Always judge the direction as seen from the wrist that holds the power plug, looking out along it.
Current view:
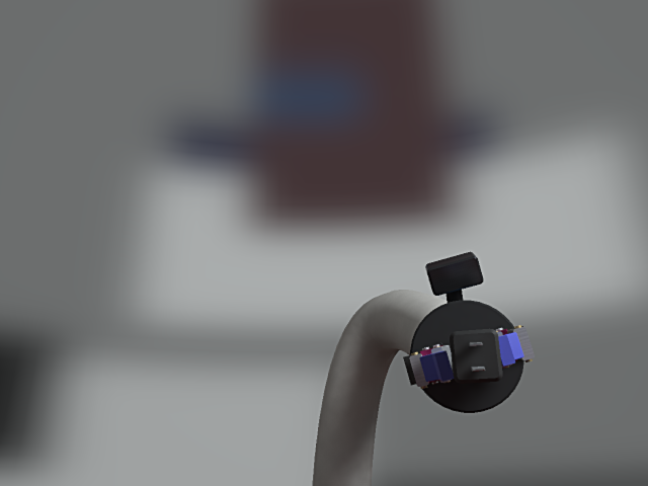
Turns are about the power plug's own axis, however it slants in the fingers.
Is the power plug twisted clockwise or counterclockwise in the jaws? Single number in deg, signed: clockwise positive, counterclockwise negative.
-10
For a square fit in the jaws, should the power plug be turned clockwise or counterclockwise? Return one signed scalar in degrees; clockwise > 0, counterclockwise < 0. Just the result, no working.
10
